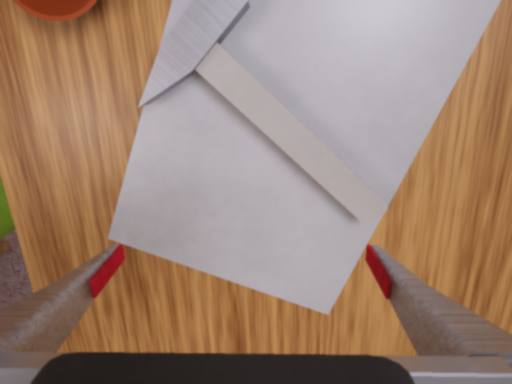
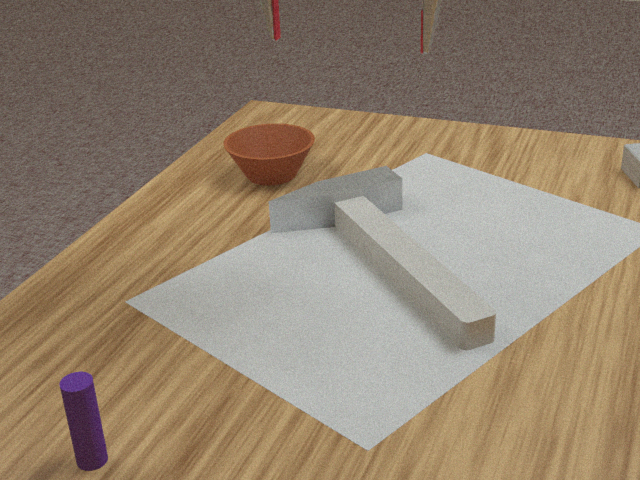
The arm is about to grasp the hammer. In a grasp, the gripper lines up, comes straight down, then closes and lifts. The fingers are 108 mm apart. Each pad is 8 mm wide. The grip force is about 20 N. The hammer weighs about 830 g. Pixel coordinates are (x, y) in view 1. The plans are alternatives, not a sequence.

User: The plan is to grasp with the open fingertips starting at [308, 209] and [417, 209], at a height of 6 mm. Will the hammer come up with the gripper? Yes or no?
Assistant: No

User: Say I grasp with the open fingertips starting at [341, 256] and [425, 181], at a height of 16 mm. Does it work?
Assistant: No.

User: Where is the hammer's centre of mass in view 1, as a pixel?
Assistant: [207, 50]
